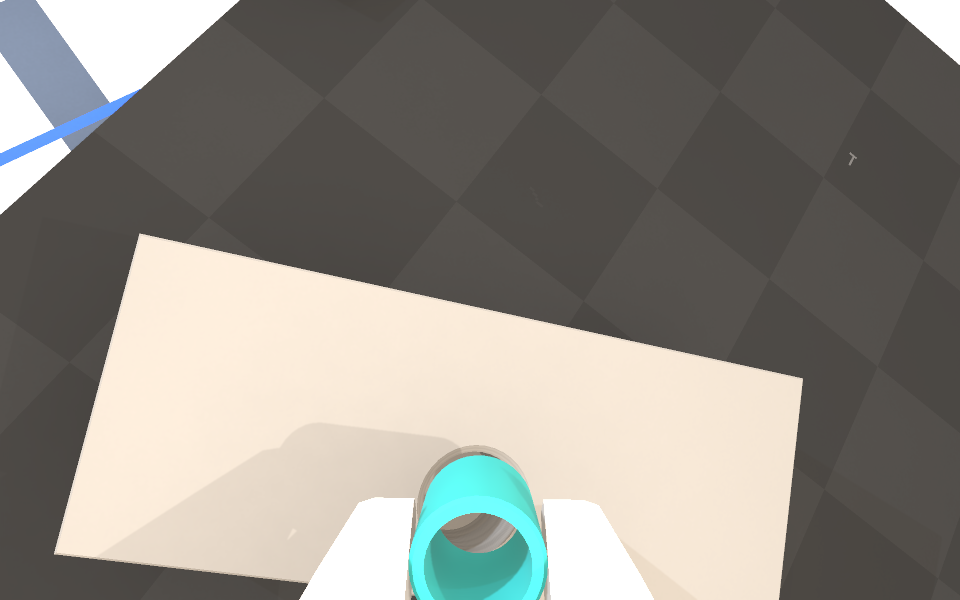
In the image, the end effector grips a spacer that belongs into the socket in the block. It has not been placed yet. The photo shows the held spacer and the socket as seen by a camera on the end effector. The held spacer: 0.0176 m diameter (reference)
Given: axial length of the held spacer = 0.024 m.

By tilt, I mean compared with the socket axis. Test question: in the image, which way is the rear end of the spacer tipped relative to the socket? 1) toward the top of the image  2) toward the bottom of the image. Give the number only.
2
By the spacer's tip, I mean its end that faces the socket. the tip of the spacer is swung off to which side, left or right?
right
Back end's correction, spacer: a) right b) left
a
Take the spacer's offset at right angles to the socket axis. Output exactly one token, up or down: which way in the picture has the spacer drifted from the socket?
up
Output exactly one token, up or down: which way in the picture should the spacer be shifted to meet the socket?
down
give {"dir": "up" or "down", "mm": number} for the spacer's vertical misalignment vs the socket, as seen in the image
{"dir": "up", "mm": 0.9}
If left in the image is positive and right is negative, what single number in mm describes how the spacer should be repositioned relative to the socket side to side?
-1.6 mm
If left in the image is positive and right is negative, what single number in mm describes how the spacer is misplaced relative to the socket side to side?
+1.6 mm
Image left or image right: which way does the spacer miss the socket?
Image left
